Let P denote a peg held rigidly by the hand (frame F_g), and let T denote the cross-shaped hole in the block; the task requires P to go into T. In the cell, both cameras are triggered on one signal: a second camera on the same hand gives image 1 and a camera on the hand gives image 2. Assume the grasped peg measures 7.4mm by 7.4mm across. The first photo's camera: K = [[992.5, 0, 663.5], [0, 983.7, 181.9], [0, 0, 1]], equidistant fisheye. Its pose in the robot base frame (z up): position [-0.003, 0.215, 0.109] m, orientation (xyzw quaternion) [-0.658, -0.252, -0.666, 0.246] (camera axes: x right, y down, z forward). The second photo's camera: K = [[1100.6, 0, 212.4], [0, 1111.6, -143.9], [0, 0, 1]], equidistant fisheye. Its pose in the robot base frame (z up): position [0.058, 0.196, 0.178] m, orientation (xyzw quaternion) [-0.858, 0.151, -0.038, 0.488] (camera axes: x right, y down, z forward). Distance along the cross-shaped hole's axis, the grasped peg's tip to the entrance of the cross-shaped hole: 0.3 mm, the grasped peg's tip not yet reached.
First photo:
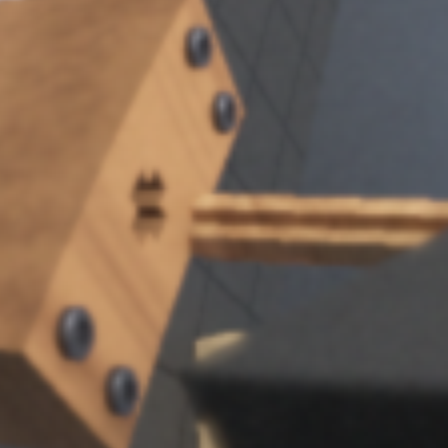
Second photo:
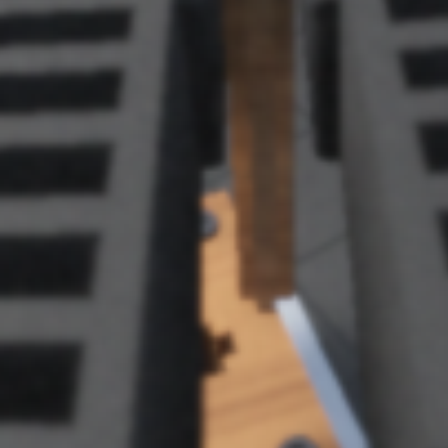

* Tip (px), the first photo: (198, 227)
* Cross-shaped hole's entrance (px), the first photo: (150, 208)
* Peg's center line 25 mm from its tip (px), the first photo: (401, 234)
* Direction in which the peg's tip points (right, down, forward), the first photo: [-1.00, -0.03, -0.05]
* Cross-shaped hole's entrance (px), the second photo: (205, 350)
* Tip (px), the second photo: (266, 293)
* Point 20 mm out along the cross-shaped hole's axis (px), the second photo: (190, 257)
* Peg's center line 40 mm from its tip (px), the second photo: (260, 69)
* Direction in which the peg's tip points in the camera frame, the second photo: [0.05, 0.87, 0.50]
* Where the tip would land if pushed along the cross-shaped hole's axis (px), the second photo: (266, 294)
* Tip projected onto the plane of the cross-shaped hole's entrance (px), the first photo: (196, 227)

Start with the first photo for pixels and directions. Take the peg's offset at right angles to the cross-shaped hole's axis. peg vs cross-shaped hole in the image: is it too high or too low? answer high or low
low

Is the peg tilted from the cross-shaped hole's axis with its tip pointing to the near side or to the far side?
Near side

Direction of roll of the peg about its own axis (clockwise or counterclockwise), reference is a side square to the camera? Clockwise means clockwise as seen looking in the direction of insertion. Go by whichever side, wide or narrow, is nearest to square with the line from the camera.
Counterclockwise

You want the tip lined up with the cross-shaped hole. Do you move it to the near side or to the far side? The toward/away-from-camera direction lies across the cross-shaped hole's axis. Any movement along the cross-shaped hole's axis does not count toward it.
Near side

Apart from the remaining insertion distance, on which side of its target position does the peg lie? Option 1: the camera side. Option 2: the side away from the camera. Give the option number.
2

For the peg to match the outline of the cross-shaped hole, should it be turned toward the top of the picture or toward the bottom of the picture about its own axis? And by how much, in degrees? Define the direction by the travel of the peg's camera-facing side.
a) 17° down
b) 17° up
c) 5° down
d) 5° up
a

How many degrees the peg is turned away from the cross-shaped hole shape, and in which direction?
17° clockwise

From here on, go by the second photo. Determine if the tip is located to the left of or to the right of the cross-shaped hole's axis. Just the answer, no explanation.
Right

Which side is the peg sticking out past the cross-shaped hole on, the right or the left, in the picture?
right

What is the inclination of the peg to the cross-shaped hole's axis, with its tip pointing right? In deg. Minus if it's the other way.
-2

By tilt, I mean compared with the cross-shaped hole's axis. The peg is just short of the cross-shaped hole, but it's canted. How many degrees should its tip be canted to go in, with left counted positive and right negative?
-2°

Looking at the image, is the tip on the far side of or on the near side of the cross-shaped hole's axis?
Far side

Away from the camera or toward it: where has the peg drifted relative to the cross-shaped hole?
Away from it
